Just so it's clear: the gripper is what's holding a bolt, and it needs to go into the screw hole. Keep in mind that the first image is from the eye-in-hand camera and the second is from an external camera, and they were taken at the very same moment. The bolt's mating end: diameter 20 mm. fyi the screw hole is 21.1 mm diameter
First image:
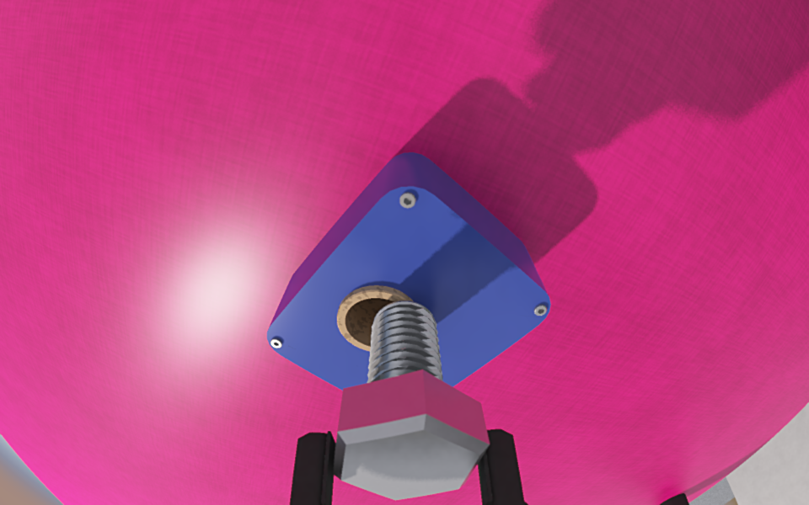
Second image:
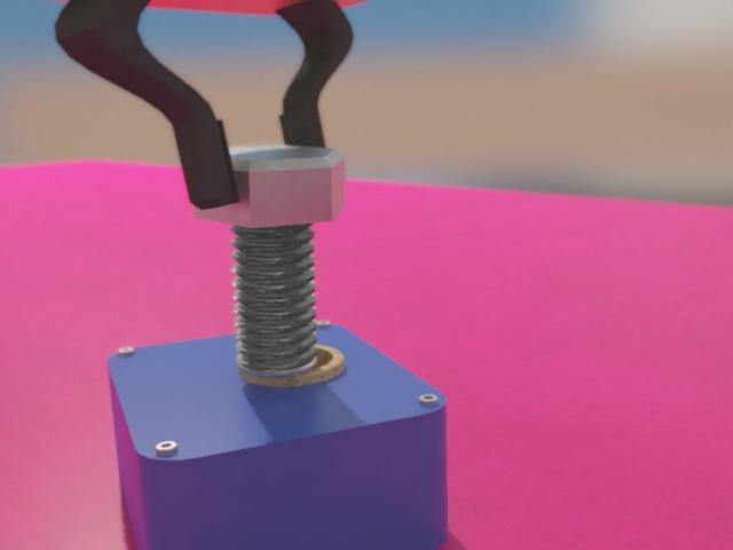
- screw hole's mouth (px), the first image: (378, 324)
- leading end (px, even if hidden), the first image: (404, 325)
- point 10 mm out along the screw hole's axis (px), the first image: (375, 346)
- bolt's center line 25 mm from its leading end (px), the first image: (405, 384)
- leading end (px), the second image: (277, 363)
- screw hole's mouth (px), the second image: (291, 358)
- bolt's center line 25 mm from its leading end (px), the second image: (273, 263)
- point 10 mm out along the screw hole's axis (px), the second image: (289, 320)
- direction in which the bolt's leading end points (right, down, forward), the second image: [0.00, 0.97, 0.26]
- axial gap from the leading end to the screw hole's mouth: 1.5 mm
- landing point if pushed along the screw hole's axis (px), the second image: (277, 369)
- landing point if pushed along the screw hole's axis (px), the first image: (404, 321)

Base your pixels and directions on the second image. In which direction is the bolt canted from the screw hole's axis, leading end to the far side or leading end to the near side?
far side

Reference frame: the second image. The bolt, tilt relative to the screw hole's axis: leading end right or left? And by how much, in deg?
1 degree left

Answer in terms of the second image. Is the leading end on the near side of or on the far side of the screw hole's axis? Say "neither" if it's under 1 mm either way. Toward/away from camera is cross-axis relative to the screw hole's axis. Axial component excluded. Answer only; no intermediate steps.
near side

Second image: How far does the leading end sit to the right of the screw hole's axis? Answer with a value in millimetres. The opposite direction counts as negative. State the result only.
-3.6

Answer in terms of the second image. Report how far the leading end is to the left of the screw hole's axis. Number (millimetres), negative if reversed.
3.6
